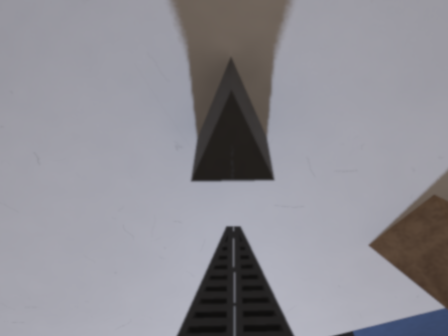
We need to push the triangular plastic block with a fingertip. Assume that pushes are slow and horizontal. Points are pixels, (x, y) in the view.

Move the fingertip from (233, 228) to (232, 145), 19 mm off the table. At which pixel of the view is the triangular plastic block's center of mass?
(232, 132)

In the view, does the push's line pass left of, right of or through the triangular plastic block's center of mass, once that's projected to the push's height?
Through it

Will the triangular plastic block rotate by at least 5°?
No
